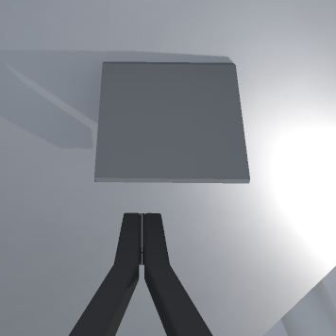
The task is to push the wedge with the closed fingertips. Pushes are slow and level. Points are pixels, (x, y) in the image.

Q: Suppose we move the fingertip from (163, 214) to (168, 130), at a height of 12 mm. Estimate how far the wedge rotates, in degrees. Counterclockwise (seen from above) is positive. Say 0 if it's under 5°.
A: 0
